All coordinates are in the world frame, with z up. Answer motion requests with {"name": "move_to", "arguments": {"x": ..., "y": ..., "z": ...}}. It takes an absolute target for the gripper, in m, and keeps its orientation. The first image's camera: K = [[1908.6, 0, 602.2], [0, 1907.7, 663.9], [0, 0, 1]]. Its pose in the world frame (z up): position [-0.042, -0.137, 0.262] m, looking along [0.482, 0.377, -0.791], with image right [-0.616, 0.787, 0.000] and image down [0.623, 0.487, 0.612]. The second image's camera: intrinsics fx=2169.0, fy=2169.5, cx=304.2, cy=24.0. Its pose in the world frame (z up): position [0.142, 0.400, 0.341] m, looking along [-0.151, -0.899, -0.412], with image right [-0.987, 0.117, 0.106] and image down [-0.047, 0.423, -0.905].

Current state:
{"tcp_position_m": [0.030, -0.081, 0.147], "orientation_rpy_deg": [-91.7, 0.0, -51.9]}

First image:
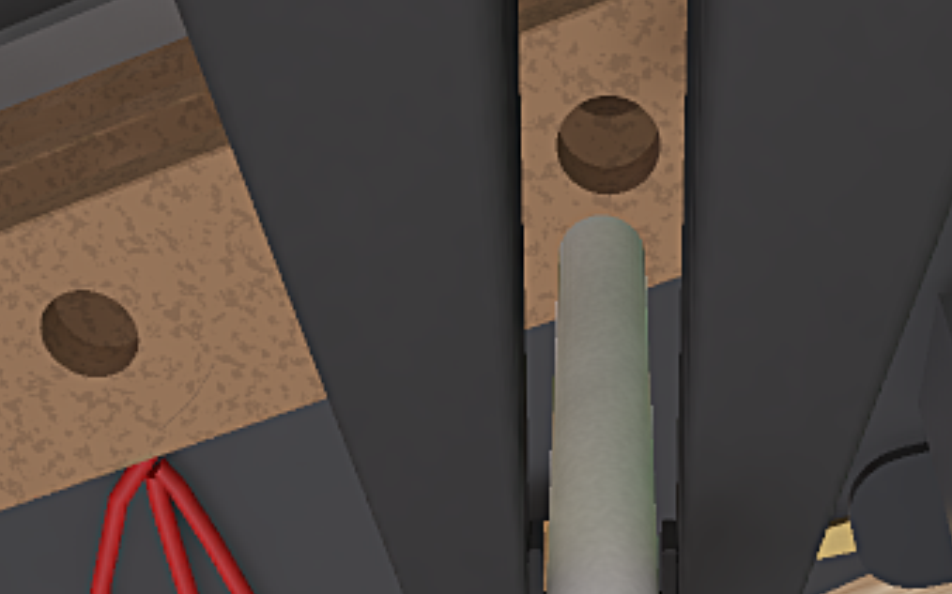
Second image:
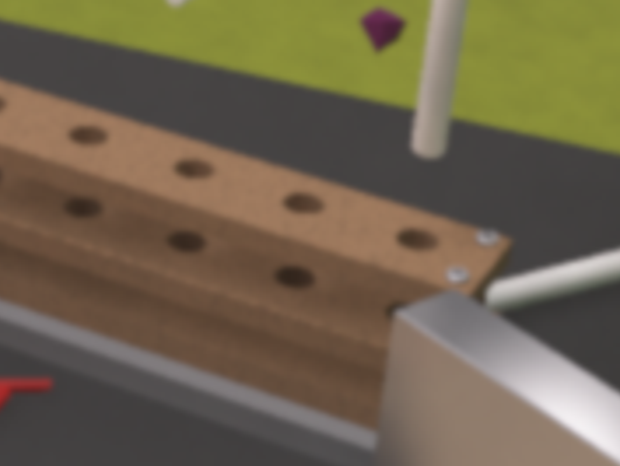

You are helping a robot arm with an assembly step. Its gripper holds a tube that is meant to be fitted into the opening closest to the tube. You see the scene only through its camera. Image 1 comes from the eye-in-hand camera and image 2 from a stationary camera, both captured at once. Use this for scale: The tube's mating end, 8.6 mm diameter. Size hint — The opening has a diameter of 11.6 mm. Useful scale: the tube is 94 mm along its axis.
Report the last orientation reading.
[-91.7, 0.0, -51.9]
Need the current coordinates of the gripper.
[0.030, -0.081, 0.147]
